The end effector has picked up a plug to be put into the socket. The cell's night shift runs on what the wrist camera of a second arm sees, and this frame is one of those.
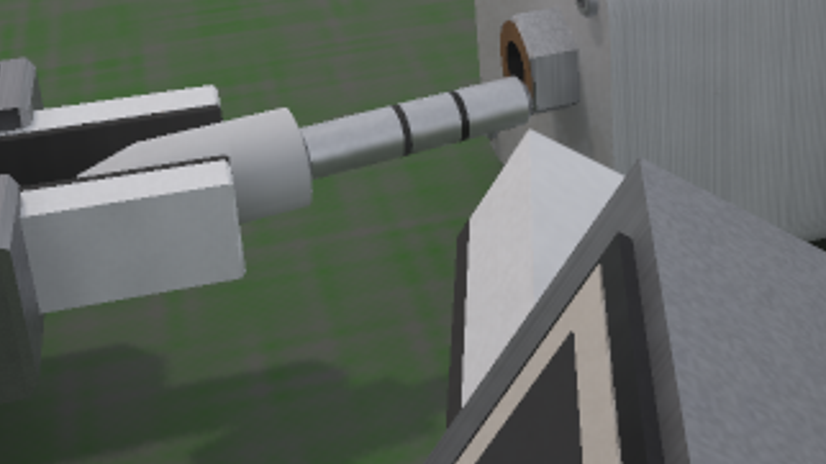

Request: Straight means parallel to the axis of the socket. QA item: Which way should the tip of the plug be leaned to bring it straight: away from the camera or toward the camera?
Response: The tip should be leaned 5° toward the camera.

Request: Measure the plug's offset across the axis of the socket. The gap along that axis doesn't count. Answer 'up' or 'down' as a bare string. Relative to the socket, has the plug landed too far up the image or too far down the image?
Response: down

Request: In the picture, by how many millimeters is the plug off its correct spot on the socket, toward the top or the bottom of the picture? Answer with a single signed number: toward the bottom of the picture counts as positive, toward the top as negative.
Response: +4.2 mm

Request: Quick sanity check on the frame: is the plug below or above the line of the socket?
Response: Below

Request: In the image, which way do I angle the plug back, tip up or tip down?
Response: Tip down

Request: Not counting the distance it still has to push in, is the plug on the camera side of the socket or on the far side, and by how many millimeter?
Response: On the camera side, 8.0 mm.

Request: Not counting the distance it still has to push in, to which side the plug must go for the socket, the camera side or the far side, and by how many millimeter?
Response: To the far side, 8.0 mm.
